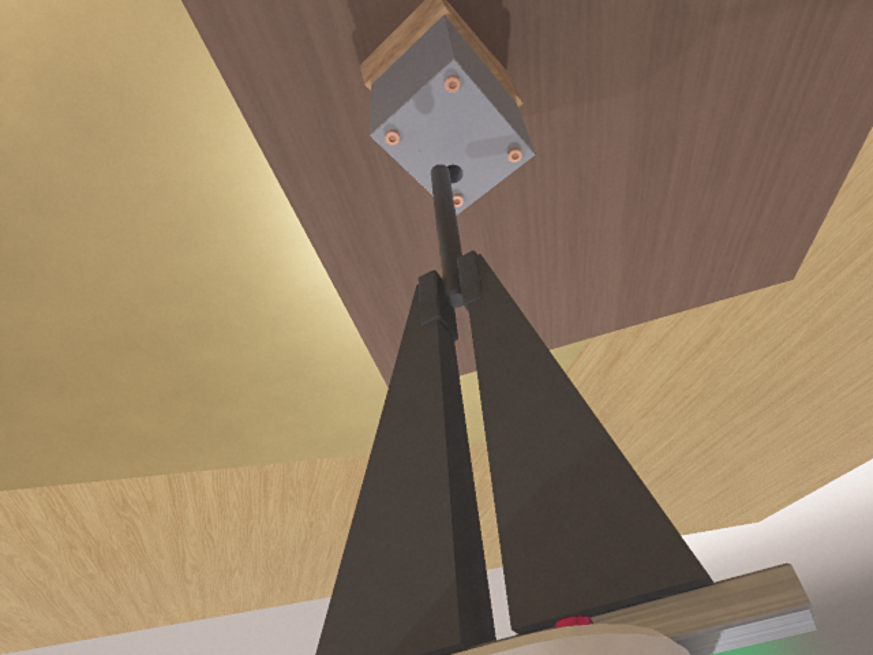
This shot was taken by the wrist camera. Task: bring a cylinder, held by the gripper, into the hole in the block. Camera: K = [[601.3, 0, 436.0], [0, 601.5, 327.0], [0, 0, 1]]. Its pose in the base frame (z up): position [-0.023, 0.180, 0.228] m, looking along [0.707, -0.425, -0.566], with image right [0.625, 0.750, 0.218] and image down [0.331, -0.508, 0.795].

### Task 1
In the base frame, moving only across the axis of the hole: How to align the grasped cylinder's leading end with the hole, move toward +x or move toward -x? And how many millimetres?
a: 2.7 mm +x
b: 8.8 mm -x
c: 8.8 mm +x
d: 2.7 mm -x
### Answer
c
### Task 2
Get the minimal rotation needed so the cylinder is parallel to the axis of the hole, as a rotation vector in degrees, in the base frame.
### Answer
[0, 0, 0]
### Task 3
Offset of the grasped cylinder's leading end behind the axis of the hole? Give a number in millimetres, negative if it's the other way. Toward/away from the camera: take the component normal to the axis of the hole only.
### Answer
-8.0
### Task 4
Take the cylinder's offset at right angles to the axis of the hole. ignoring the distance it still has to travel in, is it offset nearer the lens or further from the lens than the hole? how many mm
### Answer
nearer the lens, 8.0 mm
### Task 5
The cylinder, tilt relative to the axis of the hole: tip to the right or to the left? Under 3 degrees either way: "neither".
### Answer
neither
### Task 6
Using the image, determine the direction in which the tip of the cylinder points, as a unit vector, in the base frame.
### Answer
[0.24, 0.00, -0.97]
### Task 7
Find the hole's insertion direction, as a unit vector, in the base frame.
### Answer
[0.24, 0.00, -0.97]
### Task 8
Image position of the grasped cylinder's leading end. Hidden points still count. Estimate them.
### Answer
[439, 171]
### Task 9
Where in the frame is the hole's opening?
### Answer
[452, 174]
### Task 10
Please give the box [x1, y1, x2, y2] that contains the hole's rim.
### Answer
[442, 164, 463, 183]
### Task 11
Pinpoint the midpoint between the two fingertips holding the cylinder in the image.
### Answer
[454, 275]
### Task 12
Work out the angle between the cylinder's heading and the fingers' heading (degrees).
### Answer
0 degrees
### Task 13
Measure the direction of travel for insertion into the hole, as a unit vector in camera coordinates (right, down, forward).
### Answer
[-0.06, -0.69, 0.72]
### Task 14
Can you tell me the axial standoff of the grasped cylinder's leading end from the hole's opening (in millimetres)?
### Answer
10.6 mm
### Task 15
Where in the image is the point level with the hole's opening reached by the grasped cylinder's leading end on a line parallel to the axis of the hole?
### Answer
[437, 156]
